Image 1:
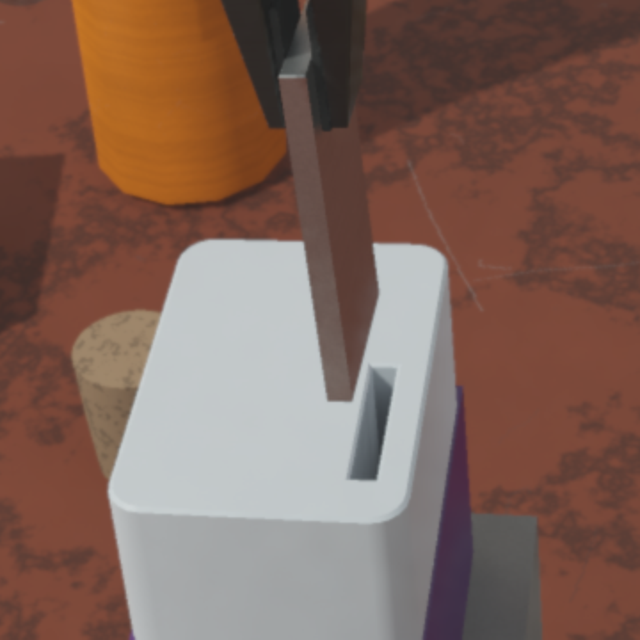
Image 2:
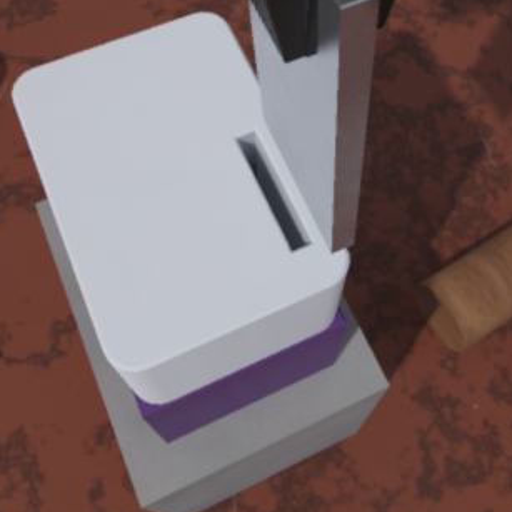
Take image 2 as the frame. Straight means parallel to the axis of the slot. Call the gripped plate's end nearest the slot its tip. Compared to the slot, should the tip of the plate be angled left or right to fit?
Left.
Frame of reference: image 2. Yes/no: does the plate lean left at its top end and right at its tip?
yes
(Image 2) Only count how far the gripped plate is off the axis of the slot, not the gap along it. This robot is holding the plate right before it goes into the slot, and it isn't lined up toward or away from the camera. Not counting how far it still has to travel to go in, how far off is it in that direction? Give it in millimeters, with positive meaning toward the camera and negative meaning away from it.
+11.1 mm
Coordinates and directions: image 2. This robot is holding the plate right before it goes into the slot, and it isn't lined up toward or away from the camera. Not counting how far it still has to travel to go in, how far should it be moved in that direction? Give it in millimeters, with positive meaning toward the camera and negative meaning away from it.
-11.1 mm
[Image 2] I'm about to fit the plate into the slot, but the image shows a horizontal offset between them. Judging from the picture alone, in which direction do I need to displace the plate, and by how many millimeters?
Left, 6.1 mm.
